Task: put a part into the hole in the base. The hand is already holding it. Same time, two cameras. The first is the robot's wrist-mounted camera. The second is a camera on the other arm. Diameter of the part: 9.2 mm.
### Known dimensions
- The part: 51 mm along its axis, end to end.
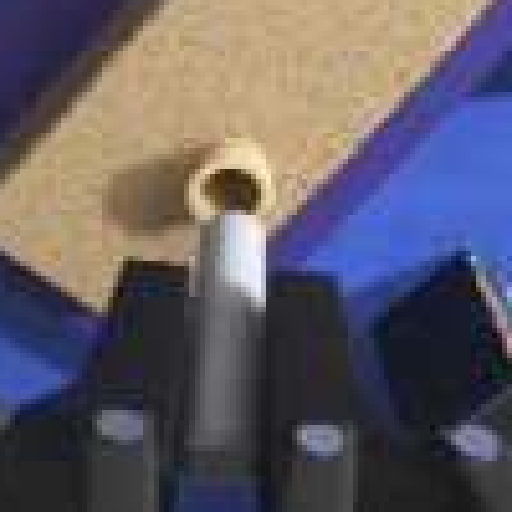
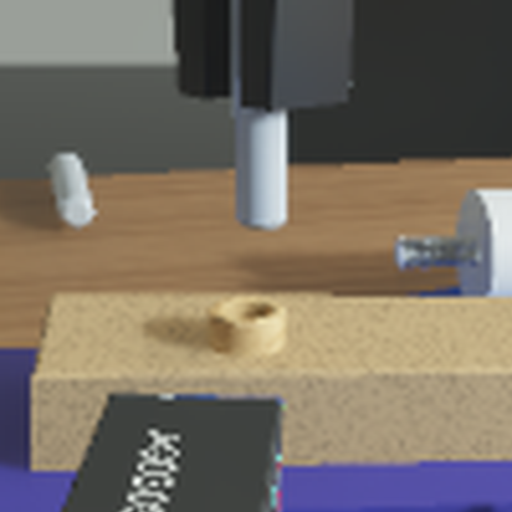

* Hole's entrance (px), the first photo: (229, 196)
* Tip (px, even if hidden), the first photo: (232, 232)
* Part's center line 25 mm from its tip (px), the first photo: (225, 333)
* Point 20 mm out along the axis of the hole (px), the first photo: (236, 266)
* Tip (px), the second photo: (261, 226)
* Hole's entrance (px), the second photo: (247, 309)
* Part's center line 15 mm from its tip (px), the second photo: (260, 147)
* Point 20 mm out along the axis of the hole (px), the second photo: (250, 206)
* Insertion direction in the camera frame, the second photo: [-0.10, 0.96, 0.27]
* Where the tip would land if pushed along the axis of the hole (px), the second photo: (258, 305)
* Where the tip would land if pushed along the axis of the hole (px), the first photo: (227, 179)
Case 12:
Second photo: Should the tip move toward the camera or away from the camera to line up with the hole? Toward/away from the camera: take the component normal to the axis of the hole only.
Toward
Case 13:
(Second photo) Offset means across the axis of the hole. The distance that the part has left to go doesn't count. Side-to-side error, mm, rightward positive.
2.1 mm
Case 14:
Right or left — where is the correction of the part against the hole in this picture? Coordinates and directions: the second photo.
Left
